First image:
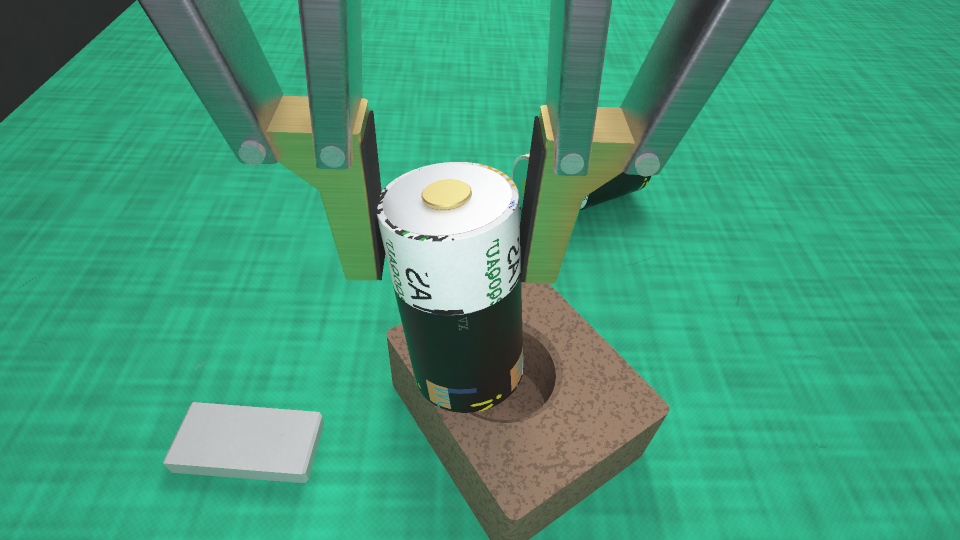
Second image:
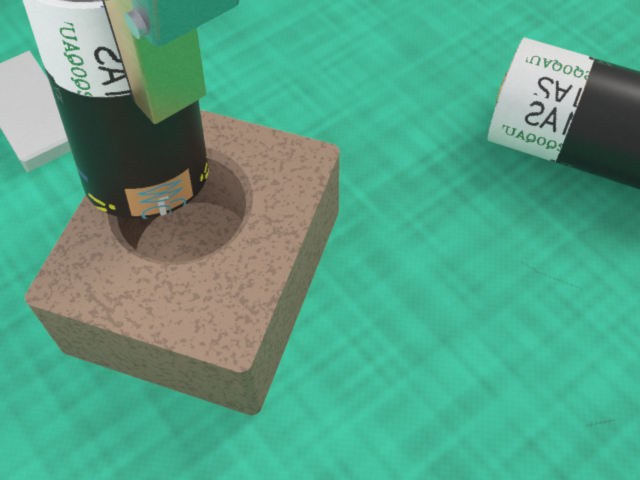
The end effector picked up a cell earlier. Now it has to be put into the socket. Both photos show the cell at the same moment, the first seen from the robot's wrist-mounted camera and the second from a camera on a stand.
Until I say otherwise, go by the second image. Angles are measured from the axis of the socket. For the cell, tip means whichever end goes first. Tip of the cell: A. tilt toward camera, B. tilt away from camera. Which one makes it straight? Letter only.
B

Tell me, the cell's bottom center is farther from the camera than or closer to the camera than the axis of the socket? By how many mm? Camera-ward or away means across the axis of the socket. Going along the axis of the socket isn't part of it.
8.9 mm farther

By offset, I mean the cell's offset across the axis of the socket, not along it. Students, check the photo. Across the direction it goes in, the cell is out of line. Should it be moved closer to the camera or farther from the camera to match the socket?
Closer

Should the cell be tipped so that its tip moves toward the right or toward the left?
Its tip should move toward the right.

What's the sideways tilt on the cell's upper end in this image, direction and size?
Right, 4°

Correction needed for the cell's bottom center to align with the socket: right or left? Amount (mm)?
6.3 mm right

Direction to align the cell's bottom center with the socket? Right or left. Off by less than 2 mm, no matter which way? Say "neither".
right
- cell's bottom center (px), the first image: [469, 367]
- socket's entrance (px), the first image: [501, 366]
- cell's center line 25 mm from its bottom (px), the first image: [461, 308]
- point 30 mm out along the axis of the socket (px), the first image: [510, 305]
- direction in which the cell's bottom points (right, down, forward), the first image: [0.07, 0.76, 0.65]
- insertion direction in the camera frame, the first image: [-0.05, 0.69, 0.73]
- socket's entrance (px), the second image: [180, 202]
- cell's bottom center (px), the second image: [146, 174]
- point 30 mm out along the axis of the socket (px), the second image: [159, 129]
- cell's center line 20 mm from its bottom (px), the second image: [132, 115]
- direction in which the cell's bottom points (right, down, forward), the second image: [0.00, 0.66, 0.76]
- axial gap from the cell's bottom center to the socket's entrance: 4.1 mm
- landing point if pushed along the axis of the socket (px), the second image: [149, 183]
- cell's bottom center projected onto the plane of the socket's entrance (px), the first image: [468, 374]
